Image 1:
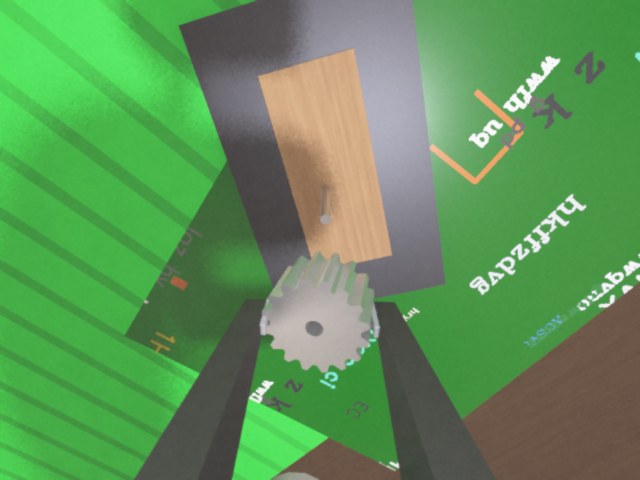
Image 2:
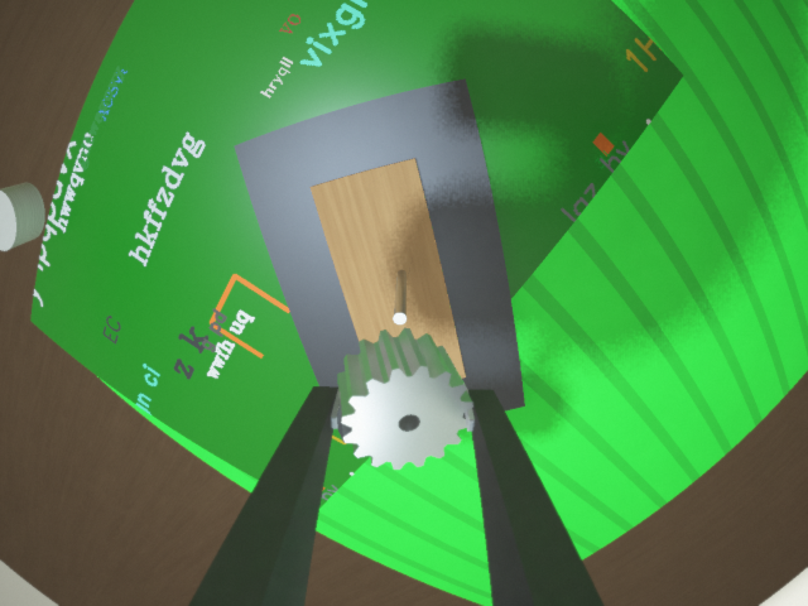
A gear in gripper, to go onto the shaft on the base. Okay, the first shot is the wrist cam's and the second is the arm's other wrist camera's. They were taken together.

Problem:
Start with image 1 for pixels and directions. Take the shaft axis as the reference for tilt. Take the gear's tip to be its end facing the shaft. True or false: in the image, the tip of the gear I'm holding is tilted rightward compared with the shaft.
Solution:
True
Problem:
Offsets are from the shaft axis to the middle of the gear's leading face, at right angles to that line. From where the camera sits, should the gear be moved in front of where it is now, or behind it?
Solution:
in front
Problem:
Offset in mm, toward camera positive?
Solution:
-7 mm
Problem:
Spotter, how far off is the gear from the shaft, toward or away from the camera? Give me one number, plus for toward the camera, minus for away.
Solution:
-7 mm
